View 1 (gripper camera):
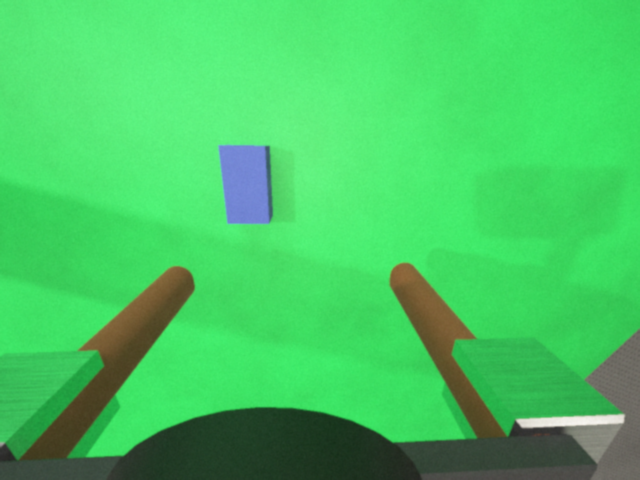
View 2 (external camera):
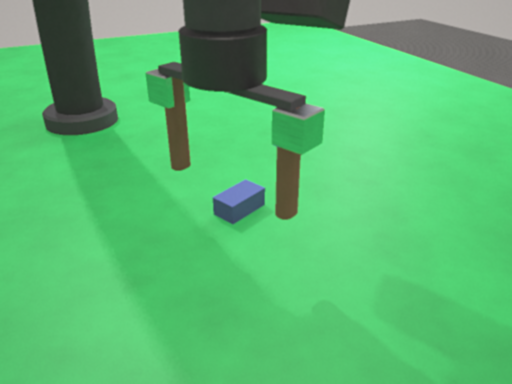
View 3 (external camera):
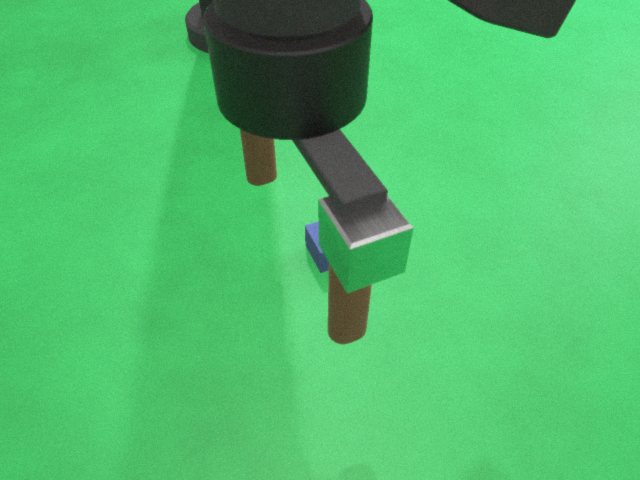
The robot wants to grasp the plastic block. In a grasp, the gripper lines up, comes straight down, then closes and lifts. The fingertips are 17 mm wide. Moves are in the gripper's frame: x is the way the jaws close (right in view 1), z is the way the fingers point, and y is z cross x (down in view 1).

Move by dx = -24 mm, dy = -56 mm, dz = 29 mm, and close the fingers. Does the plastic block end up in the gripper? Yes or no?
No
